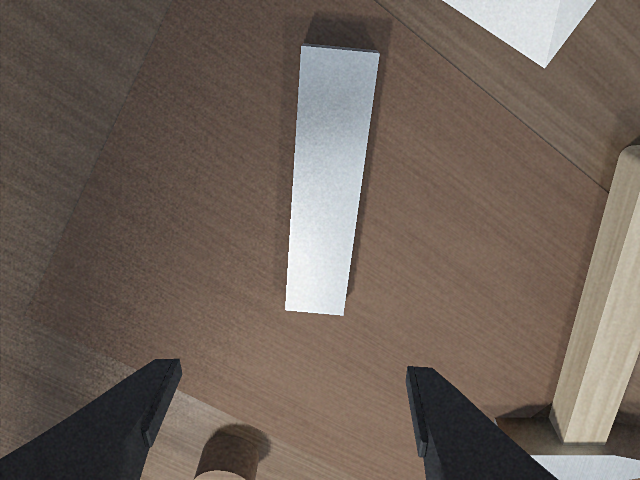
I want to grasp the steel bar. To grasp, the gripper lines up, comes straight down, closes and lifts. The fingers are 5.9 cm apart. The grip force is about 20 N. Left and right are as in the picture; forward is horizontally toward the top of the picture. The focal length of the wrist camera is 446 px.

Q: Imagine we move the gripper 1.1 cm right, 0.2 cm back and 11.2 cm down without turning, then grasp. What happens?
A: The fingers miss it, and close on air.
